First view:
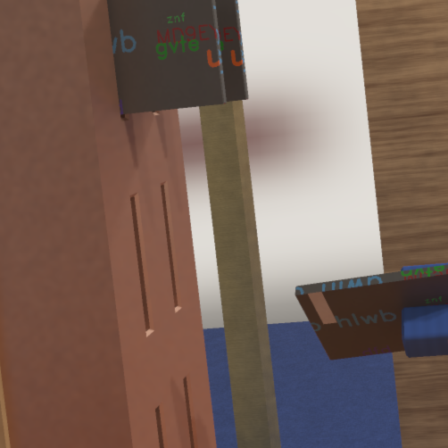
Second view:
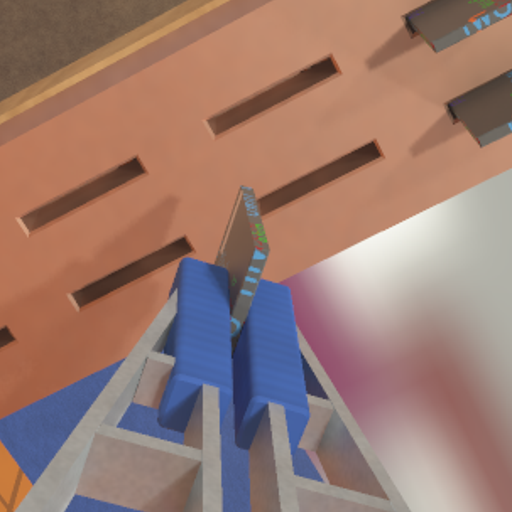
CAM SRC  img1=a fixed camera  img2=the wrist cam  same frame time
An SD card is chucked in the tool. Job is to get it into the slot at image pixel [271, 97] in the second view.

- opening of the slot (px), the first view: (142, 264)
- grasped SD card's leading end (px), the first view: (313, 324)
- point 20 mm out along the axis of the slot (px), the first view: (246, 255)
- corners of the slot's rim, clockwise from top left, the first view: (131, 198), (137, 195), (153, 328), (147, 333)
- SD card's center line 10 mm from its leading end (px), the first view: (362, 318)
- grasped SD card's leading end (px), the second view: (223, 254)
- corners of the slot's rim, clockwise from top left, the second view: (206, 121), (329, 56), (338, 73), (215, 137)
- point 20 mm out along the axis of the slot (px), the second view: (278, 129)
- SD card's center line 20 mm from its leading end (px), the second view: (229, 298)
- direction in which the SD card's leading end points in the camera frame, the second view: [-0.06, -0.26, 0.96]
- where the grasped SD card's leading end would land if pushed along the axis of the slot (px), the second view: (222, 192)
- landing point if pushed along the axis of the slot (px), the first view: (171, 335)

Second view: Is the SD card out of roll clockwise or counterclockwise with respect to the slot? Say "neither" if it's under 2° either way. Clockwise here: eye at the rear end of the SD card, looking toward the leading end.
counterclockwise

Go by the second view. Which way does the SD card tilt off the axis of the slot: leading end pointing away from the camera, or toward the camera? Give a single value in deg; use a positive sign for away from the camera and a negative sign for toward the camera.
5

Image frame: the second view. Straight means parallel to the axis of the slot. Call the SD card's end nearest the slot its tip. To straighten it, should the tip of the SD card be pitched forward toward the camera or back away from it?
The tip should be pitched forward toward the camera.

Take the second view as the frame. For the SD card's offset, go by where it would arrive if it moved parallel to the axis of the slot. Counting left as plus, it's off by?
10.8 mm

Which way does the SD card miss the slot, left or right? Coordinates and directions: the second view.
left

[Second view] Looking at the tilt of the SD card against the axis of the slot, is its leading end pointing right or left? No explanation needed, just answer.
left

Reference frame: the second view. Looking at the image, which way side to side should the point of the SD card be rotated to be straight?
Right

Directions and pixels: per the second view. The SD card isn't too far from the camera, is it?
Yes, it is.

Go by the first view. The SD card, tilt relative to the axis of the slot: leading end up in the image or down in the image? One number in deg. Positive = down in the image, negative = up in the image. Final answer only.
3

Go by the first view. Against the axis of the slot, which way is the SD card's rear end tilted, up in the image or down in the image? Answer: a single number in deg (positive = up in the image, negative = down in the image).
3
